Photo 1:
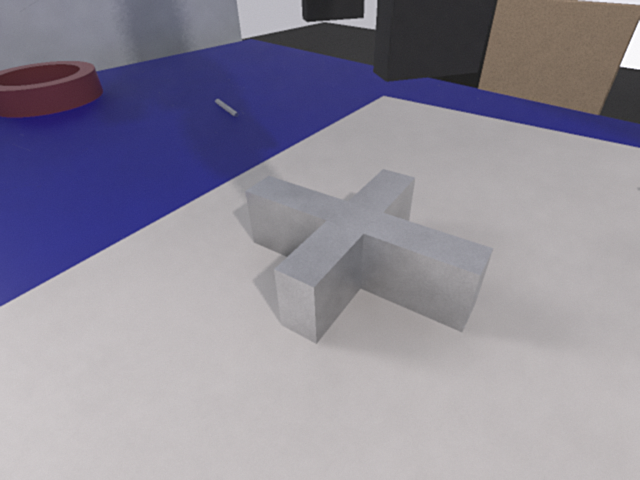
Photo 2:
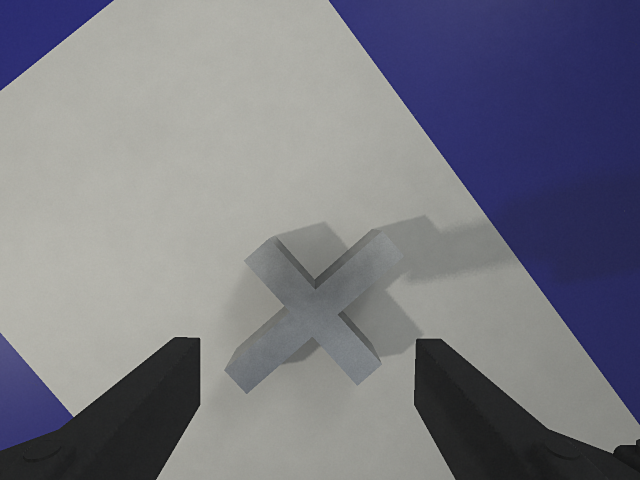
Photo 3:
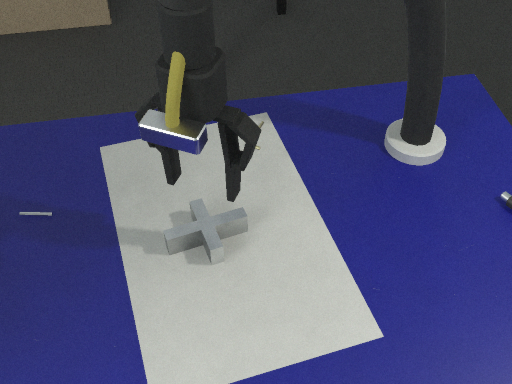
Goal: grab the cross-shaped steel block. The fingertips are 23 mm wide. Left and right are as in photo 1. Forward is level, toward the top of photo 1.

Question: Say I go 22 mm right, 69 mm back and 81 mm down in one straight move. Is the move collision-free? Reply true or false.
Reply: false
